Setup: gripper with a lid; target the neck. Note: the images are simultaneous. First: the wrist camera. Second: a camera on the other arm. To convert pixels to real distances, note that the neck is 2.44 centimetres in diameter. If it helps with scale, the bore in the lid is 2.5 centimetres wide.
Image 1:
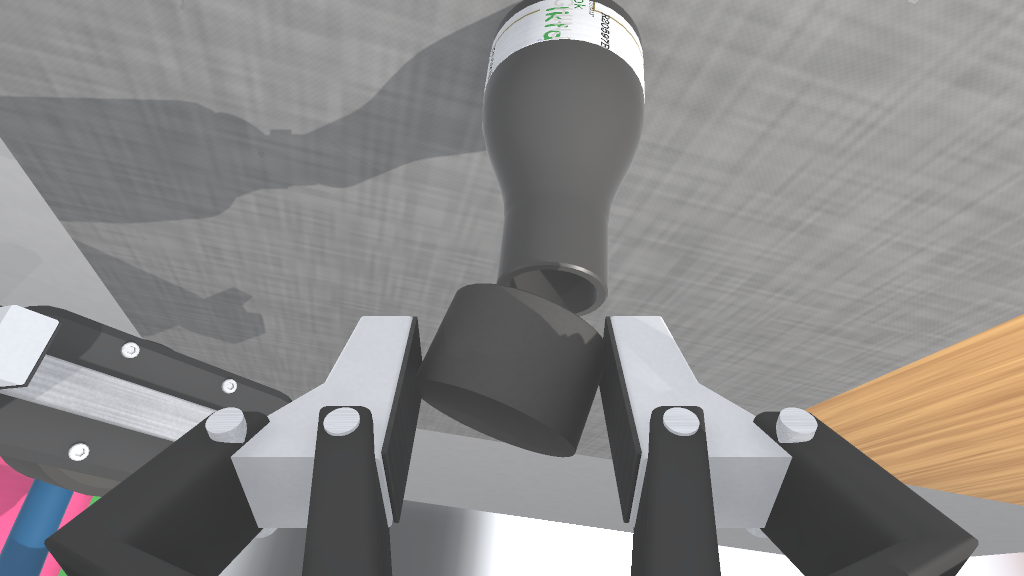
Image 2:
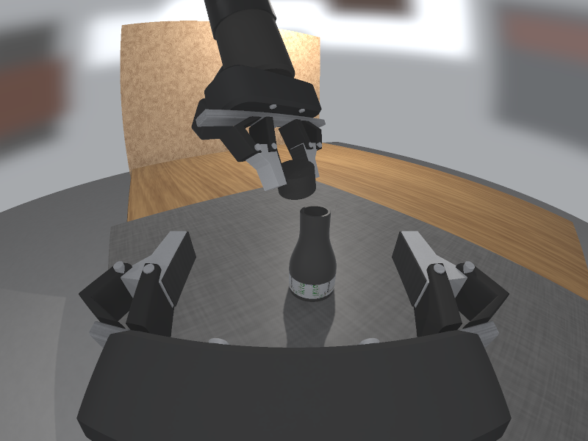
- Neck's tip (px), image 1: [551, 294]
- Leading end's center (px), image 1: [530, 327]
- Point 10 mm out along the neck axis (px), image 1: [548, 335]
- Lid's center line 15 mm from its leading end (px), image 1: [499, 402]
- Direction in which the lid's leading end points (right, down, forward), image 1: [0.37, -0.84, 0.40]
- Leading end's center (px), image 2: [297, 188]
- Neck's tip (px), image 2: [315, 210]
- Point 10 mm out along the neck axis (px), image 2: [315, 198]
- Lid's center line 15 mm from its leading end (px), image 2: [295, 172]
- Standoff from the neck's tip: 16.1 mm
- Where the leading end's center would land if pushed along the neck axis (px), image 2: [297, 207]
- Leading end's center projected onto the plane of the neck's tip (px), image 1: [536, 253]

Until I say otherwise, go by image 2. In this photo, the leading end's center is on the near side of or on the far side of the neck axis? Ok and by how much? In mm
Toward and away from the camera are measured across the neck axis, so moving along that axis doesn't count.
Far side, 5.7 mm

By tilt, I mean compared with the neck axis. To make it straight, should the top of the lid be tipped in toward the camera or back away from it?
It should be tipped 16 degrees back away from the camera.

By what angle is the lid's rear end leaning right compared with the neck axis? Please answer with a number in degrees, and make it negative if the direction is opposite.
-6
